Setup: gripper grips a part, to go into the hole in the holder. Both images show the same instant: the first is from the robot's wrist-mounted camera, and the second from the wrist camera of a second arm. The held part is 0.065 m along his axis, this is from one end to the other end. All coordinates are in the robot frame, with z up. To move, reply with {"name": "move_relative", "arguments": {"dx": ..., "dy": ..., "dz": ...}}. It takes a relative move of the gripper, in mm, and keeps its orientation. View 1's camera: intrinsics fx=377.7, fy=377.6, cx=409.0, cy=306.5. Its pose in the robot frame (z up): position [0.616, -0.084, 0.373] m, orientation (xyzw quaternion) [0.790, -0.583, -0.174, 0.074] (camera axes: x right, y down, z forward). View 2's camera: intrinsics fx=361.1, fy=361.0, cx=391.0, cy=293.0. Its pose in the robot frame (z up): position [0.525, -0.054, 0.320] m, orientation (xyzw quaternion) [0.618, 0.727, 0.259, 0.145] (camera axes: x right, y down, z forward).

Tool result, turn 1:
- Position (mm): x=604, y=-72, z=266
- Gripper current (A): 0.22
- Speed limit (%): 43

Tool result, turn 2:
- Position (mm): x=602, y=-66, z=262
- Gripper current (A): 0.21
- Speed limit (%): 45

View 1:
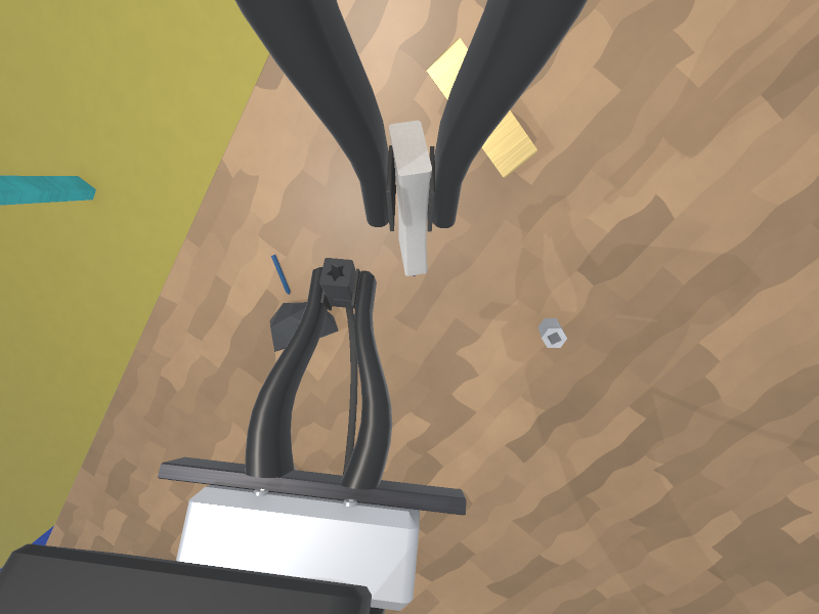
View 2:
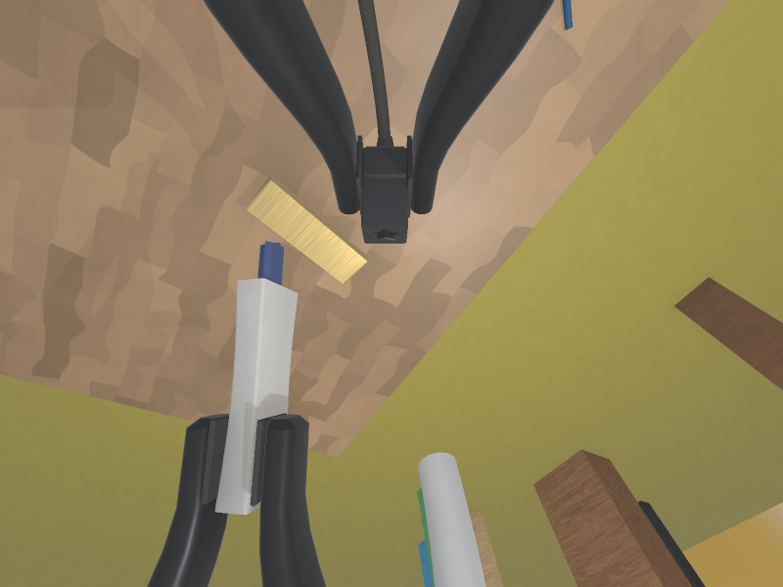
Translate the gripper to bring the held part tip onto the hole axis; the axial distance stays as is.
{"name": "move_relative", "arguments": {"dx": -8, "dy": 30, "dz": 5}}
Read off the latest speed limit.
45%
